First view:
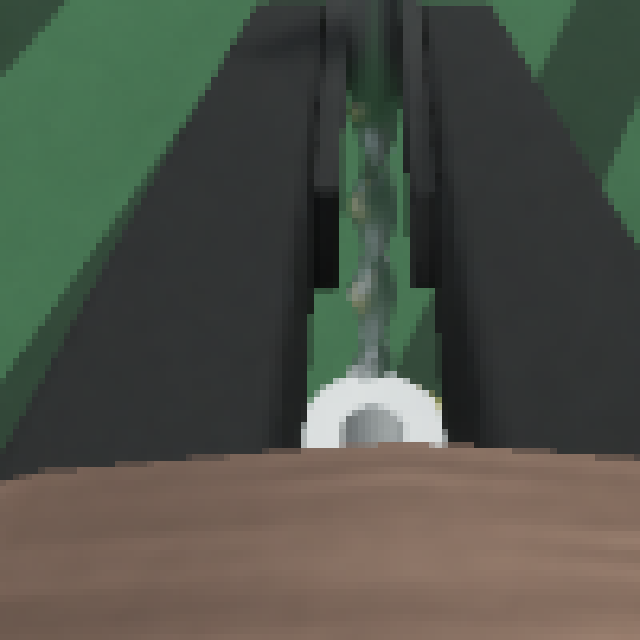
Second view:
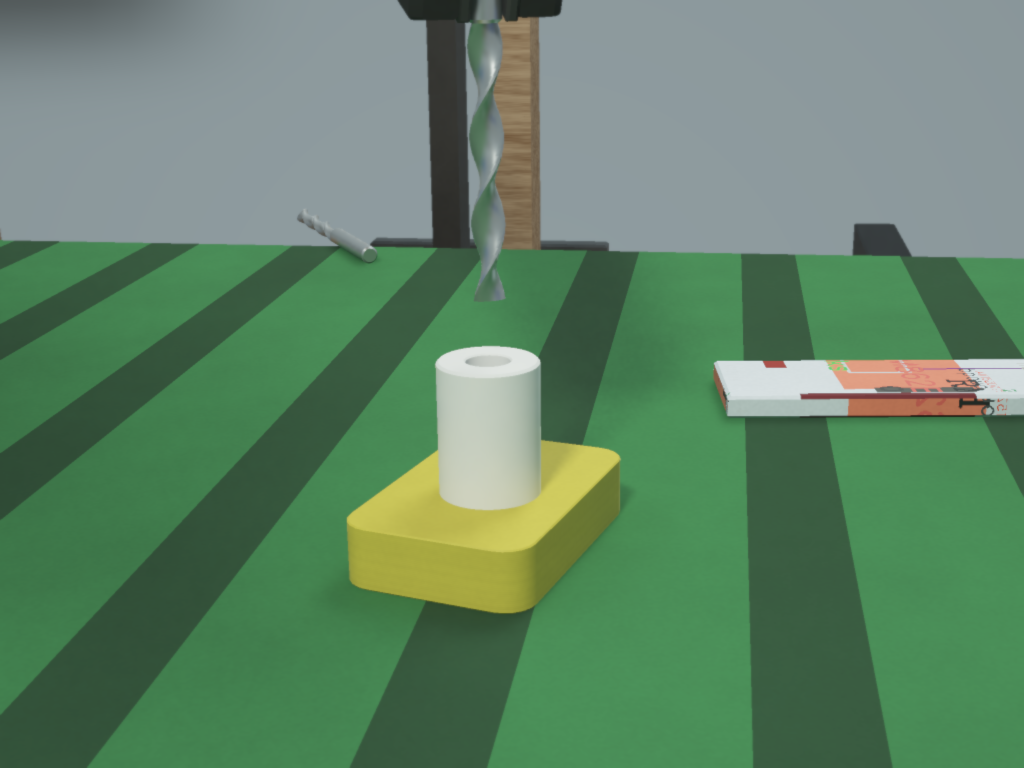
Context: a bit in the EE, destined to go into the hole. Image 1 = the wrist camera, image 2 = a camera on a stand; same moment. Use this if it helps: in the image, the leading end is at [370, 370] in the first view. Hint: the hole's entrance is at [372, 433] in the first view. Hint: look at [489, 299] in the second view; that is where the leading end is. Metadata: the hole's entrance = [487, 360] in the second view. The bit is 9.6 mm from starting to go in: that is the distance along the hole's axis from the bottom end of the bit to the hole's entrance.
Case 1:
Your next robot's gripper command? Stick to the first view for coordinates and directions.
Shift the bit 0.7 mm toward the viewer. Then slide it straight in.
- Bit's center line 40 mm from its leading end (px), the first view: [372, 92]
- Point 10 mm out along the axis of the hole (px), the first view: [372, 373]
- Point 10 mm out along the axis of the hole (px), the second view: [486, 295]
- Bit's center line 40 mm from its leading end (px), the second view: [484, 23]
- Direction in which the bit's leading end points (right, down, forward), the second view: [0.01, 0.95, 0.30]
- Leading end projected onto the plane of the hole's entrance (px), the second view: [490, 361]
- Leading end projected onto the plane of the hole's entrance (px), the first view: [369, 428]
